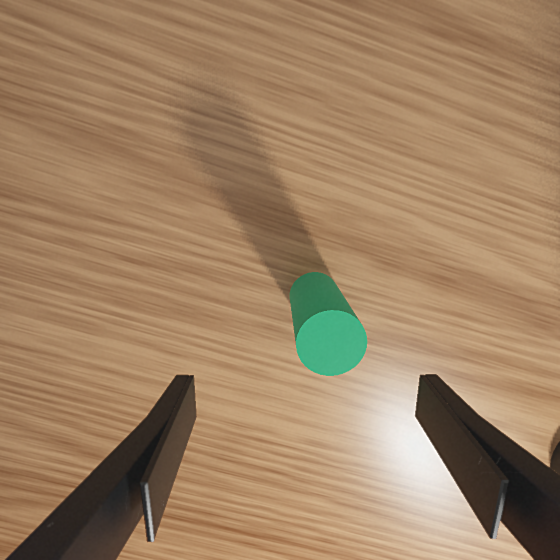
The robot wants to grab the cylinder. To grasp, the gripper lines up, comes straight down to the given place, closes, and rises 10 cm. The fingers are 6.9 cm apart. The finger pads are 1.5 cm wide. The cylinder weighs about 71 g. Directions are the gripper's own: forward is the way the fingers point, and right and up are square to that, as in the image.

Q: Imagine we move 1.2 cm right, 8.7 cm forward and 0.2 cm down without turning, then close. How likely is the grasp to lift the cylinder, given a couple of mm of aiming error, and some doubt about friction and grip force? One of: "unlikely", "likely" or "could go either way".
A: likely
